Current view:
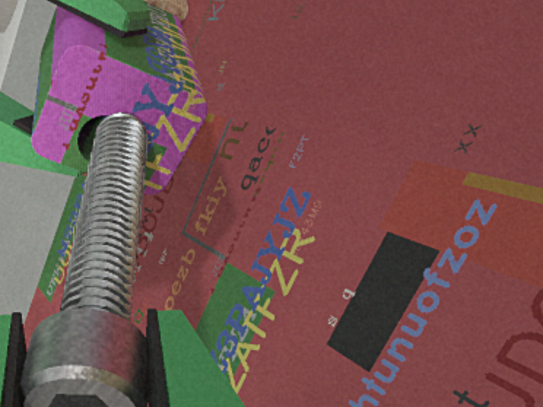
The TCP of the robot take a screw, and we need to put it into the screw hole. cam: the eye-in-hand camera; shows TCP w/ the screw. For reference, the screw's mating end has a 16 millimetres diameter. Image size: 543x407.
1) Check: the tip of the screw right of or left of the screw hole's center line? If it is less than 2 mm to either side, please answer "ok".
right
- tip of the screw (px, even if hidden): (121, 136)
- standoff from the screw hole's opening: 2.1 mm
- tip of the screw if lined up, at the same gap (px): (104, 144)
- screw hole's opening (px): (104, 141)
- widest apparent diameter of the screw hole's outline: 54 px
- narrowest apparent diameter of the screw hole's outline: 50 px
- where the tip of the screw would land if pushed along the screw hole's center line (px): (121, 133)

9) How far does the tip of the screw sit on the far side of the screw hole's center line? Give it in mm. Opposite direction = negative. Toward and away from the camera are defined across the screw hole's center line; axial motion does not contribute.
-2.1

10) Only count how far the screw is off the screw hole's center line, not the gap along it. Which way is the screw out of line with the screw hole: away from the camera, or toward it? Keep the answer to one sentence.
It is out of line toward the camera.

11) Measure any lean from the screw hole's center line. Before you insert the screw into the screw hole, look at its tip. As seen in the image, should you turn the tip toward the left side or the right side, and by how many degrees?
The left side, 7 degrees

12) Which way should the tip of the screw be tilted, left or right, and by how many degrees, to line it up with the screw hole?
Left, 7 degrees
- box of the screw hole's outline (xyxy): [77, 115, 131, 165]

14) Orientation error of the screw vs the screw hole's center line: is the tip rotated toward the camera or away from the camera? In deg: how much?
toward, 1 degree
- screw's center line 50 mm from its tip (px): (106, 240)
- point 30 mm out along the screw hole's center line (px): (107, 196)
